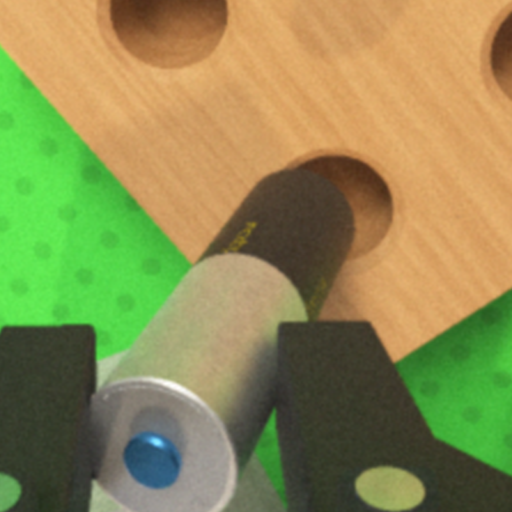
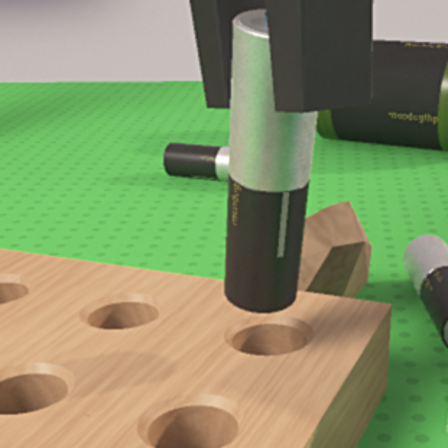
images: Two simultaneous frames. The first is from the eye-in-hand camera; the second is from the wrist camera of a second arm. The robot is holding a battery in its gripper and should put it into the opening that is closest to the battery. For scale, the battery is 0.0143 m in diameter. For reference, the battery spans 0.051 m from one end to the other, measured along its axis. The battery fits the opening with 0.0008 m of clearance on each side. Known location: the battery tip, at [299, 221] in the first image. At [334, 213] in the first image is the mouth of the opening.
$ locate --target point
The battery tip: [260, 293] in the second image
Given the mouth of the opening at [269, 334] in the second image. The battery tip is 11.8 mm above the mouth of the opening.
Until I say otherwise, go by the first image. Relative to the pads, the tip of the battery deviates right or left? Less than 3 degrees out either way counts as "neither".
right

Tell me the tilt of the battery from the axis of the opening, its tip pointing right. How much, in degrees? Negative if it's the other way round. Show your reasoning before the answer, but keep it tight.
Tip at [299, 221]
50 mm back along its center line: [155, 456]
If it were straight, that would be at [273, 471]
The difference has a component of 120.5 px left
At about 12.12 px/mm, that's 120.5 / 12.12 = 9.9 mm
Its tail end leans asin(9.9 / 50) = 11° that way, so its tip points right
Answer: +11

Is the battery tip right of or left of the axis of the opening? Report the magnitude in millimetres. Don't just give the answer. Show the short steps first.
Tip at [299, 221], opening at [334, 213]
Gap along the axis ≈ 11.8 mm
Pushed straight in, it lands at [302, 185]
Its miss has a component of 33.5 px left
Scale that way ≈ 7.45 px/mm
Offset = 33.5 / 7.45 = 4.5 mm
Answer: left, 4.5 mm

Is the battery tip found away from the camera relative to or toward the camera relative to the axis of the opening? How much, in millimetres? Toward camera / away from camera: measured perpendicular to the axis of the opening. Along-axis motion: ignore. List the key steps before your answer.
The first image: tip at [299, 221], opening at [334, 213]
The second image: tip at [260, 293], opening at [269, 334]
Let g be the gap along the axis, d the offset away from the first image's camera, and s the offset to the right in the first image
s ≈ -4.5 mm
In the first image it looks 1.1 mm out along the axis: 0.4 g + 0.92 d + 0.03 s = 1.1
In the second image it looks 7.9 mm out along the axis: 0.89 g + 0.2 d + 0.41 s = 7.9
Solving: g = 11.8 mm, d = -3.8 mm
Answer: toward, 3.8 mm
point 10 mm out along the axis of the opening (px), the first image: [333, 245]
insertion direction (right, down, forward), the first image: [0.13, -0.29, 0.95]
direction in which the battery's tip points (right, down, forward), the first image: [0.33, -0.28, 0.90]
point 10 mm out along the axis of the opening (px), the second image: [267, 290]
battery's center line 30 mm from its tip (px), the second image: [271, 146]
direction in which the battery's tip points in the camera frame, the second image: [-0.09, 0.75, 0.66]
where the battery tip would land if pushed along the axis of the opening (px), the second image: [262, 347]
